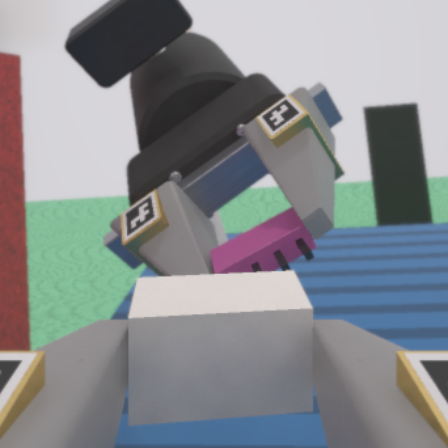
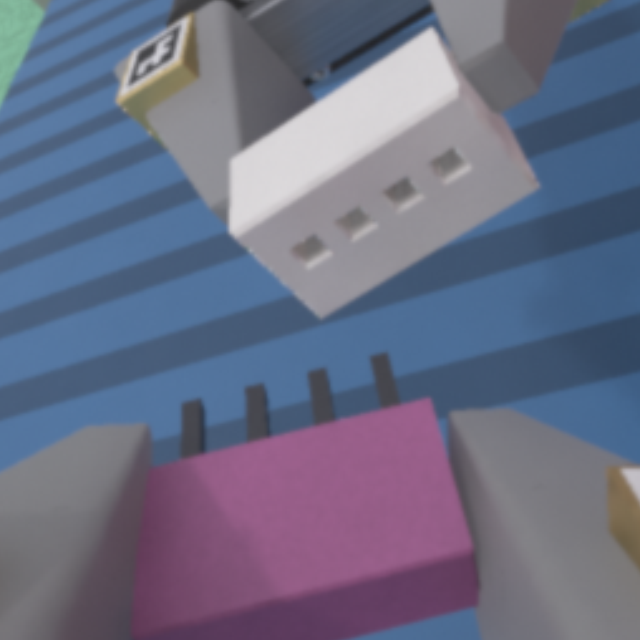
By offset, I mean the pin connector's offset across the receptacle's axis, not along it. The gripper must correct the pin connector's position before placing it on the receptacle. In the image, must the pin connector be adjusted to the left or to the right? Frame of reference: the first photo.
To the left

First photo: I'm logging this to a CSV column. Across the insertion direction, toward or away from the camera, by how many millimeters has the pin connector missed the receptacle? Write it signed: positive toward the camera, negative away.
-5.3

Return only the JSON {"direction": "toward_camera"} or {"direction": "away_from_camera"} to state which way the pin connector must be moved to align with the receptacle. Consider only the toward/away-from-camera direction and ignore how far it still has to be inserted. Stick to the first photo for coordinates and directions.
{"direction": "toward_camera"}

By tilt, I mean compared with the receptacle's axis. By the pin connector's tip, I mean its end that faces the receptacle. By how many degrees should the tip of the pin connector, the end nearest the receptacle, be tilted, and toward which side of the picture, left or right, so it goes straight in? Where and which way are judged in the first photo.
3° to the left
